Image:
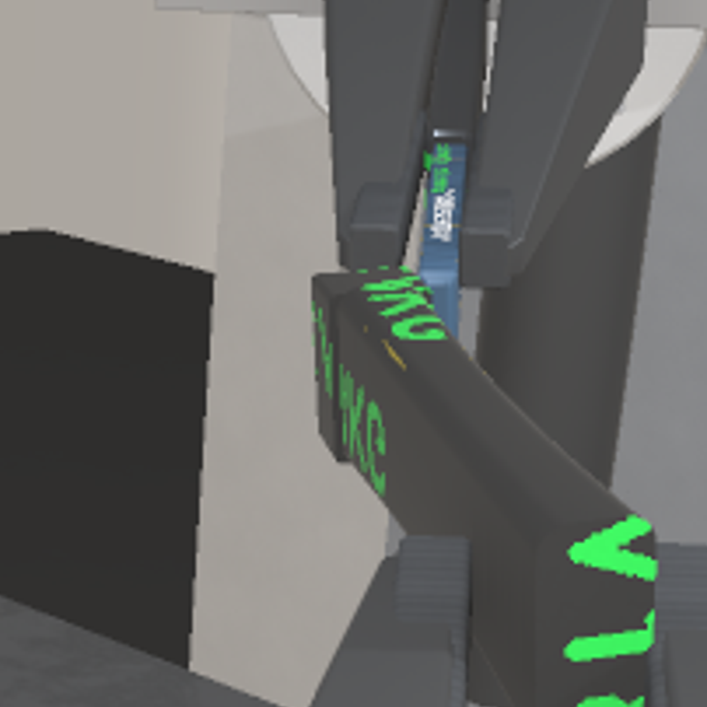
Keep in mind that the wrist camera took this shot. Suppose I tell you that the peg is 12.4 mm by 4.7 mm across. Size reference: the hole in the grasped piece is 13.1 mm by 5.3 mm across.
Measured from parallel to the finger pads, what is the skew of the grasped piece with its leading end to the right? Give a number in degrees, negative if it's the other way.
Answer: -17
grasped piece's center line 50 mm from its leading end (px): (485, 505)
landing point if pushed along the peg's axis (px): (370, 313)
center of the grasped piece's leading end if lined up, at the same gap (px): (433, 362)

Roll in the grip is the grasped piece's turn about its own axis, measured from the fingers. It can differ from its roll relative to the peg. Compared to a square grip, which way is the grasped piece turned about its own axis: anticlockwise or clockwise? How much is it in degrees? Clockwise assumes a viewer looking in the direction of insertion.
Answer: anticlockwise, 2 deg
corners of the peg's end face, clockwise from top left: (422, 280), (451, 281), (451, 364), (422, 364)
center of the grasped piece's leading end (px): (364, 352)

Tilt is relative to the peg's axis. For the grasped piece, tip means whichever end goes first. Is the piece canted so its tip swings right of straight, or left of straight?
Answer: Left

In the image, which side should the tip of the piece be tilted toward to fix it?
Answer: Right

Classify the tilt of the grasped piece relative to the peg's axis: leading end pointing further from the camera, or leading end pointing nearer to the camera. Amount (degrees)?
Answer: further, 14 deg
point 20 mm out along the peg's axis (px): (429, 405)
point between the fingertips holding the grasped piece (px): (554, 576)
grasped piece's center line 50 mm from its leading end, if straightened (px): (323, 604)

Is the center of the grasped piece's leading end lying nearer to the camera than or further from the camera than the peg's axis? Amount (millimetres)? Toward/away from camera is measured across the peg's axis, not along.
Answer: 0.0 mm
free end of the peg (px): (437, 323)
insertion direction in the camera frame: [0.03, -0.61, 0.79]
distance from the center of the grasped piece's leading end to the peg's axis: 8.1 mm
